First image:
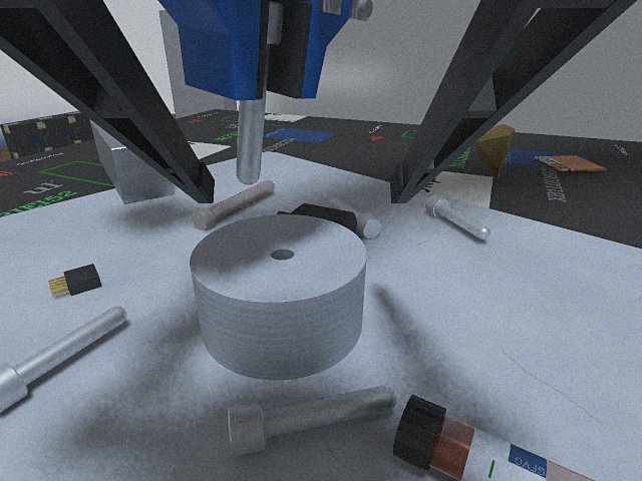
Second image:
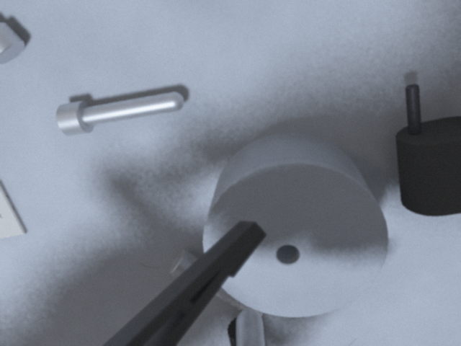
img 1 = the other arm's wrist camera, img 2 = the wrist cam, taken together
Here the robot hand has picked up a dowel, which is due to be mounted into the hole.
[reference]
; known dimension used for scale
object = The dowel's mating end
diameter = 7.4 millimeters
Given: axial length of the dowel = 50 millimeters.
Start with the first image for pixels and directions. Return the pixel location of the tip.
(247, 184)
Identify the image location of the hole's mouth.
(282, 253)
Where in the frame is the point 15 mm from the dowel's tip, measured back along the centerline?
(250, 136)
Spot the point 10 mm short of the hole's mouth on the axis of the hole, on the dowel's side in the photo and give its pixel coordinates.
(281, 229)
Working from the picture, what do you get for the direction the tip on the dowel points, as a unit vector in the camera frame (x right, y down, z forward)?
[-0.13, 0.88, 0.45]
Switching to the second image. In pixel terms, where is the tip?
(248, 312)
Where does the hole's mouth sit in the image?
(288, 255)
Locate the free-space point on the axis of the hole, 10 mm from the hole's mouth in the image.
(289, 273)
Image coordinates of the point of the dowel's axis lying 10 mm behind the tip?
(250, 343)
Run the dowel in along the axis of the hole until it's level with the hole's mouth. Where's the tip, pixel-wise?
(252, 250)
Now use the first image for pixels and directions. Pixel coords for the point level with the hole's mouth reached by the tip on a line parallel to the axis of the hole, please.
(254, 266)
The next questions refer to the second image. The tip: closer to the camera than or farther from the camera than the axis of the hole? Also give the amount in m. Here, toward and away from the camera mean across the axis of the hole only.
0.0018 m closer
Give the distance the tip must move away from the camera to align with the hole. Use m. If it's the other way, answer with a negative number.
0.0018
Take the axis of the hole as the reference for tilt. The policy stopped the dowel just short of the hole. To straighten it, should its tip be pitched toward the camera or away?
Its tip should be pitched away from the camera.
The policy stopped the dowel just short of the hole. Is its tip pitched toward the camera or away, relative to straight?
Its tip is pitched toward the camera.
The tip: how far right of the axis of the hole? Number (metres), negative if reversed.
-0.0128
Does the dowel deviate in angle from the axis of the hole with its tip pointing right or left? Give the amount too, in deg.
5° left
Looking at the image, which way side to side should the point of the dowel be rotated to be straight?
Right
